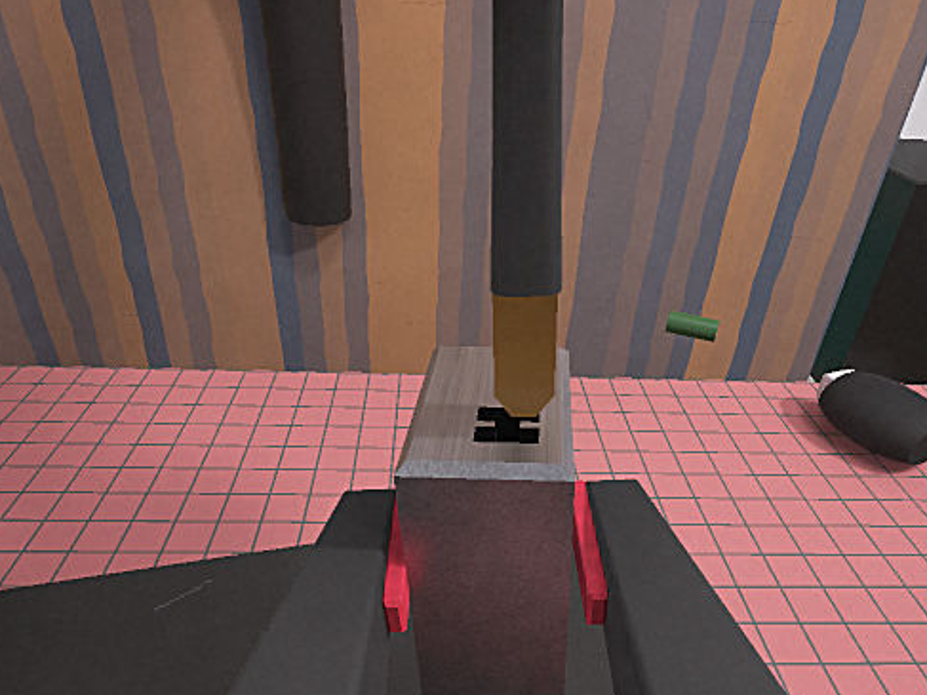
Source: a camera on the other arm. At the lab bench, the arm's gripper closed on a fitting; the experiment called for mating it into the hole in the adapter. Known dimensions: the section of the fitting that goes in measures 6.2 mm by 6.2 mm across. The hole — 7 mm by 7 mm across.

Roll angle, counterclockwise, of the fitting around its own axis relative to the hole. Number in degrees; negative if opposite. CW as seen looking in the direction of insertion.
3
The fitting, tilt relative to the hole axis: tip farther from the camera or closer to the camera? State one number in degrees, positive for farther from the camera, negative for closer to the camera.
-3
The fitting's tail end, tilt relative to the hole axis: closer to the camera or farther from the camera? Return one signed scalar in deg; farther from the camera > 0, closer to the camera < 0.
3
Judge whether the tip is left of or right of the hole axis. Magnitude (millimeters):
right, 1.8 mm
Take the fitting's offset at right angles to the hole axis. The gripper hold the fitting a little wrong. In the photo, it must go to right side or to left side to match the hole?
Left side
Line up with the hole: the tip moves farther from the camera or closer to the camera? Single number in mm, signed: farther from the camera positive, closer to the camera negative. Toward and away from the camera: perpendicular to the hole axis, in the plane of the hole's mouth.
0.0
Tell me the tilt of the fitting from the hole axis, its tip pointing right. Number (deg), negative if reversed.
0
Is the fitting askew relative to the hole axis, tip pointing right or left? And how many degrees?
0°
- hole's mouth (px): (507, 424)
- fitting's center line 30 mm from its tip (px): (525, 114)
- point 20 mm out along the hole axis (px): (504, 249)
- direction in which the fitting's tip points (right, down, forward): [0.03, 0.87, 0.49]
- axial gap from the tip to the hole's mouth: 1.8 mm
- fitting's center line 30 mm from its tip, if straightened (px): (523, 116)
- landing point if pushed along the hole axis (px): (523, 424)
